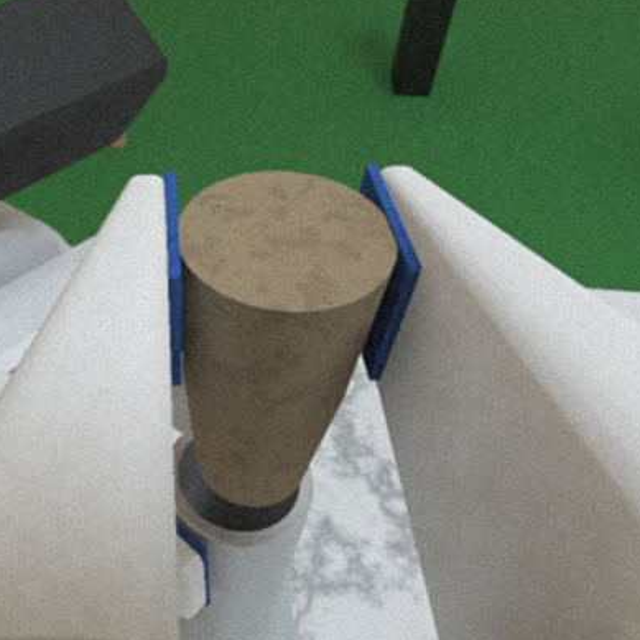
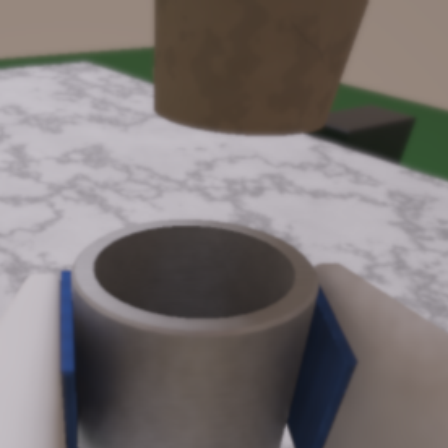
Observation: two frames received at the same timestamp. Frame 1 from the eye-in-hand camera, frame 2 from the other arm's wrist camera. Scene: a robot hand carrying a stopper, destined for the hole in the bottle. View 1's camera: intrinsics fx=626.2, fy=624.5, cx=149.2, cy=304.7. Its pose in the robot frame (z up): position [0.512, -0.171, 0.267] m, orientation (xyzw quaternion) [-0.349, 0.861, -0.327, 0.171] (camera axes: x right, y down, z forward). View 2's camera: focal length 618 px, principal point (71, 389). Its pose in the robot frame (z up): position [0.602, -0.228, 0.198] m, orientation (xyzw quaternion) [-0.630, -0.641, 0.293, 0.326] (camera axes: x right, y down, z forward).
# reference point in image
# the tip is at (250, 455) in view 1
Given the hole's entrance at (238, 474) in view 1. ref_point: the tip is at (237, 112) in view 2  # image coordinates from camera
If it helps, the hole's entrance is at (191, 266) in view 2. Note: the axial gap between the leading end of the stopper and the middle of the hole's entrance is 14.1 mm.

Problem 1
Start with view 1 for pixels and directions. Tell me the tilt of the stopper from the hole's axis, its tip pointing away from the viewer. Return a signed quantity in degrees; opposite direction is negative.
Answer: 4
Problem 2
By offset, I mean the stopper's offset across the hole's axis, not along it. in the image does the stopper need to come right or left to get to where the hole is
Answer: left
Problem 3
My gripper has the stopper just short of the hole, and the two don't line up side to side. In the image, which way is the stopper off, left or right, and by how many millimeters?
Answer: Right, 1.4 mm
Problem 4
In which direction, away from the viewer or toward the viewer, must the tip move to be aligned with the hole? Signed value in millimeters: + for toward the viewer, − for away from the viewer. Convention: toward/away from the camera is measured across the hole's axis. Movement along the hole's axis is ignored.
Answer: -5.3
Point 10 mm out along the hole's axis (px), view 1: (244, 440)
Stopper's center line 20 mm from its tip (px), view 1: (262, 374)
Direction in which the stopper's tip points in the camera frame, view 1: [0.04, 0.69, 0.72]
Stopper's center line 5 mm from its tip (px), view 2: (248, 54)
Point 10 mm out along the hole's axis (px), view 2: (200, 171)
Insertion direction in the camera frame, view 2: [0.04, 0.78, 0.62]
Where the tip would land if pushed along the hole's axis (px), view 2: (221, 248)
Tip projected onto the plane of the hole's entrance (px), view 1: (241, 503)
